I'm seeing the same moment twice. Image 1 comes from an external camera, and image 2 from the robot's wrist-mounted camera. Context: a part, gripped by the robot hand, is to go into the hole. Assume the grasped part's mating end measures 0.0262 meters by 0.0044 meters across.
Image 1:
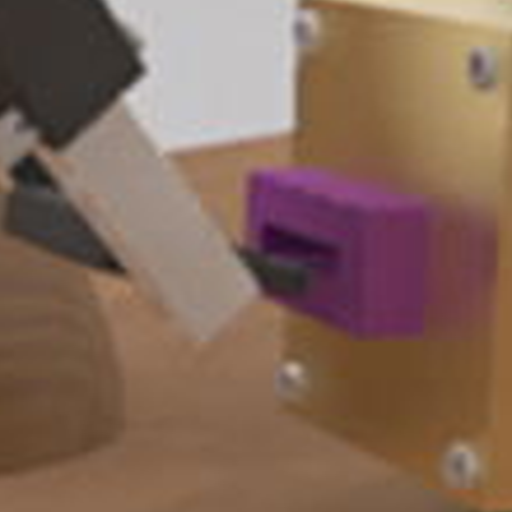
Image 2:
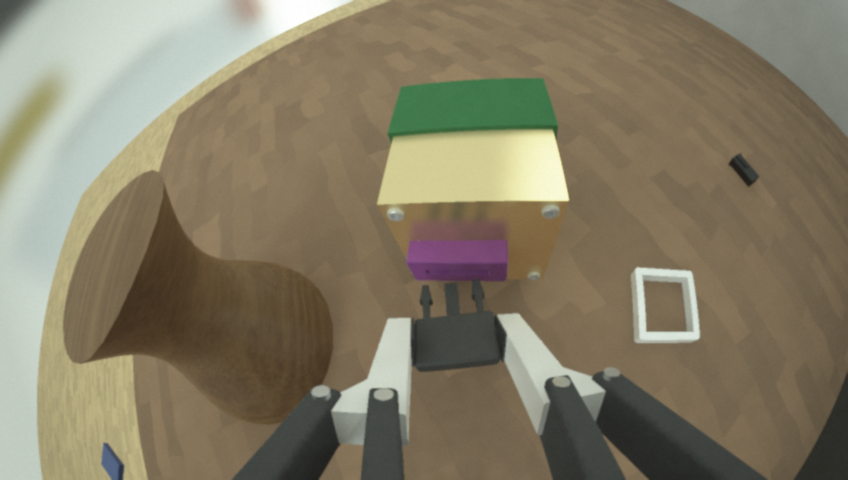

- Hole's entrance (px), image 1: (299, 251)
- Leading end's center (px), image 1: (261, 267)
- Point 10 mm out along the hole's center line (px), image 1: (235, 254)
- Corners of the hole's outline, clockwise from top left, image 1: (261, 219), (341, 248), (339, 285), (260, 254)
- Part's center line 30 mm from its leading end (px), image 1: (89, 232)
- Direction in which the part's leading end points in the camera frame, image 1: [0.84, 0.09, 0.53]
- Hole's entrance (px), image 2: (458, 272)
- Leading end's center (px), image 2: (450, 285)
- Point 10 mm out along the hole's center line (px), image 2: (456, 295)
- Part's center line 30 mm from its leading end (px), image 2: (456, 351)
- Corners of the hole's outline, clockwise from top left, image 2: (424, 269), (490, 270), (491, 275), (427, 274)
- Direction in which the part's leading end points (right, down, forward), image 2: [-0.02, -0.71, 0.71]
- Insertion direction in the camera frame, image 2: [0.10, -0.87, 0.49]
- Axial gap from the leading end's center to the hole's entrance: 5 mm
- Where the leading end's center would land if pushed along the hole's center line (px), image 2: (451, 275)
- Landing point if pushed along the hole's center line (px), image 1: (290, 265)

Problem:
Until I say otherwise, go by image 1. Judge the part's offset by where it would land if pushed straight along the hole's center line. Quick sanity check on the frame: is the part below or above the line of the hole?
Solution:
Below

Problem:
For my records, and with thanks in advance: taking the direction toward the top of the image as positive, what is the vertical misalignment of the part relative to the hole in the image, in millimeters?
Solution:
-2 mm

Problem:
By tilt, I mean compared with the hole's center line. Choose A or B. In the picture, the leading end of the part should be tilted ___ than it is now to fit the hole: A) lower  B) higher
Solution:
B

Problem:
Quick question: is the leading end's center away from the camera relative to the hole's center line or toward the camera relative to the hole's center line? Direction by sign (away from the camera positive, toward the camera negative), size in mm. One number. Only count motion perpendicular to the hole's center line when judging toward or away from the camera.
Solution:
3

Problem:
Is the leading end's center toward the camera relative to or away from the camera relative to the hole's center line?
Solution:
Away

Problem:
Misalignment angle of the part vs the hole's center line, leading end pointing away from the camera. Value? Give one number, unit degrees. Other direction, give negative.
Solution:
13

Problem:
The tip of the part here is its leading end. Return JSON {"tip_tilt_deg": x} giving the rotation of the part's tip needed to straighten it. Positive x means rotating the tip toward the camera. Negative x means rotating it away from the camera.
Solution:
{"tip_tilt_deg": 13}

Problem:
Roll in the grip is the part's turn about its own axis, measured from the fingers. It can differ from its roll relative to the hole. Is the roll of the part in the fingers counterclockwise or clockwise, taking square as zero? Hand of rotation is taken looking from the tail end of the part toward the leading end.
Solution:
Counterclockwise

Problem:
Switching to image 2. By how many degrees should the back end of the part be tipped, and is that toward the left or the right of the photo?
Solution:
8°, toward the left.

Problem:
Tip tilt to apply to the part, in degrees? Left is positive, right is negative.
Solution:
-8°

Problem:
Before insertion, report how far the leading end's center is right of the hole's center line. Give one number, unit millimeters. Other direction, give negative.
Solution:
-3

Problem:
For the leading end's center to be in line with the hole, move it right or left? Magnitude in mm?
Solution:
Right, 3 mm
